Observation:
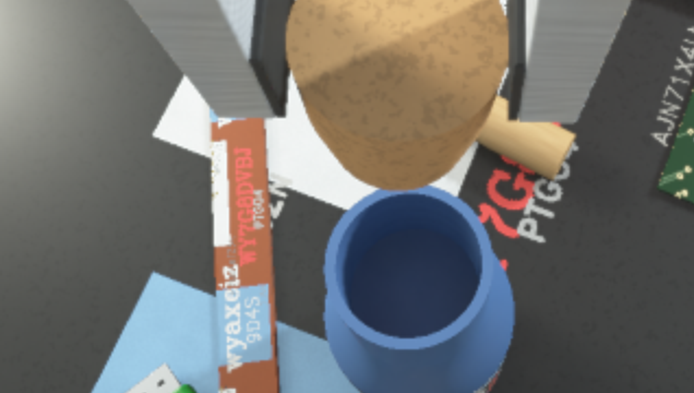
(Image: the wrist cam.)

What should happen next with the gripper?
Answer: Tilt the gripped stopper's rear end 3° left and 3° down in the image, pivoting on its leading end. Shift the gripped stopper 13.4 mm down in the image. Then push it straight in.
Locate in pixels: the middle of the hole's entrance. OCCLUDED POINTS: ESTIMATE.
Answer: x=409, y=263
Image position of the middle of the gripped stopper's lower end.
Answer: x=398, y=123
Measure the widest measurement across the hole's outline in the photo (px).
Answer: 148 px
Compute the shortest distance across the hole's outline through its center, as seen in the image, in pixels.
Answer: 143 px
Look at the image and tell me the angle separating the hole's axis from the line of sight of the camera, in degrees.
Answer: 13°
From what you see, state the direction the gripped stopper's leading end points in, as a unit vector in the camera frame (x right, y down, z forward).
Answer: [-0.08, 0.40, 0.91]
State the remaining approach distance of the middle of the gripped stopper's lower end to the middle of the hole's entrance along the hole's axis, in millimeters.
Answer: Unclear from nearly end-on: probably 32 to 52 mm. A look from the side would settle it.
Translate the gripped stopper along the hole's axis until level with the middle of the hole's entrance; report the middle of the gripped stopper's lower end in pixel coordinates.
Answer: x=411, y=198
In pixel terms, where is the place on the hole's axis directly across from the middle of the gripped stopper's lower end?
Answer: x=395, y=203
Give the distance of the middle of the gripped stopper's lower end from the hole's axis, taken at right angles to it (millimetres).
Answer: 13.4 mm
